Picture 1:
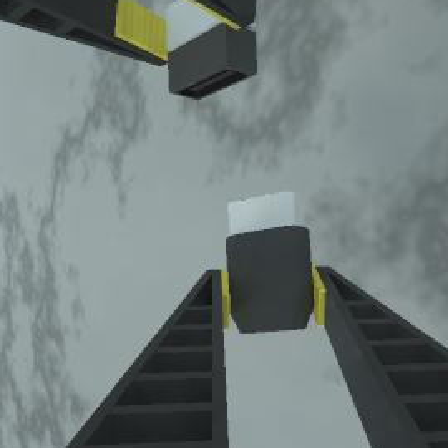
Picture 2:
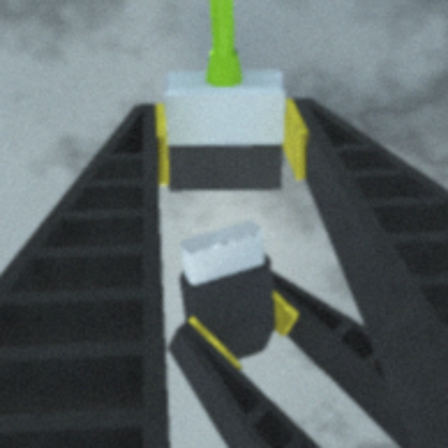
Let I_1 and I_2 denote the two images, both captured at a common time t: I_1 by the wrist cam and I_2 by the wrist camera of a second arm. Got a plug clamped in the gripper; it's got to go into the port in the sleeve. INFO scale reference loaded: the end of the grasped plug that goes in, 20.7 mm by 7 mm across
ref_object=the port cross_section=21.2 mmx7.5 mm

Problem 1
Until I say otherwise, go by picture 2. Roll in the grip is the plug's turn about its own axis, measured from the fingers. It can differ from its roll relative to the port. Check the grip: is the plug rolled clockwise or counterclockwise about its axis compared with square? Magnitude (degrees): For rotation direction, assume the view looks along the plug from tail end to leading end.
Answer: Counterclockwise, 29°
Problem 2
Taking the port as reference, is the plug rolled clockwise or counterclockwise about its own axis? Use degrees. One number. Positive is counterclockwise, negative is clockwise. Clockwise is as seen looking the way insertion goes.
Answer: -20
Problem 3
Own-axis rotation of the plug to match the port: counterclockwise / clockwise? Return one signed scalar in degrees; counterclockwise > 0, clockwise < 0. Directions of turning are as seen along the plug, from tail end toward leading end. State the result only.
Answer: 20
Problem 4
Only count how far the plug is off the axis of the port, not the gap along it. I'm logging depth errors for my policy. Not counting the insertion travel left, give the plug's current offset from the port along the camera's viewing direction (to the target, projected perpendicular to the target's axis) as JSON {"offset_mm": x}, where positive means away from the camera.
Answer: {"offset_mm": 17.9}
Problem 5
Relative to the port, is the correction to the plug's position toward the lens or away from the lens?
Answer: Toward the lens
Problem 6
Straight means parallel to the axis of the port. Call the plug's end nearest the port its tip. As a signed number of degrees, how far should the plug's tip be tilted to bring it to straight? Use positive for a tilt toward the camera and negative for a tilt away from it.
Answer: +3°
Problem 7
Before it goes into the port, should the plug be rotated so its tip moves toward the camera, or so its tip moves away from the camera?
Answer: It should be rotated so its tip moves toward the camera.
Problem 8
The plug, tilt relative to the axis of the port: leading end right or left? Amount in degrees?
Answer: Left, 5°
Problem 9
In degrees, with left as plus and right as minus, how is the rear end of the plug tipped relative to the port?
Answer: -5°
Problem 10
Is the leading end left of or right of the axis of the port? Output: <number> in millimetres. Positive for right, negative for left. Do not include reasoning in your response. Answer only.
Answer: -0.6
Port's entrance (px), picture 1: (211, 84)
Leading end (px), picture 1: (264, 199)
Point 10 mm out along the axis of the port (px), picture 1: (213, 122)
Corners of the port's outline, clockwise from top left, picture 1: (175, 93), (227, 68), (249, 75), (197, 98)
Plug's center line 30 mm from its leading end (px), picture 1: (270, 304)
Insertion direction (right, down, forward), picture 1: [-0.04, -1.00, 0.00]
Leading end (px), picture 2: (221, 236)
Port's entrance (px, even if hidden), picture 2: (223, 178)
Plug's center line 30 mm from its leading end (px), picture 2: (231, 328)
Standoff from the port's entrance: 28.7 mm
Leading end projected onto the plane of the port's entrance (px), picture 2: (221, 138)
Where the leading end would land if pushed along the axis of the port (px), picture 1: (259, 98)
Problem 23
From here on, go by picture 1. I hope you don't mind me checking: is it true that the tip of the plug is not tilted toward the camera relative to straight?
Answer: Yes
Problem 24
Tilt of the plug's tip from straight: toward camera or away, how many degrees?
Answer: Away, 6°
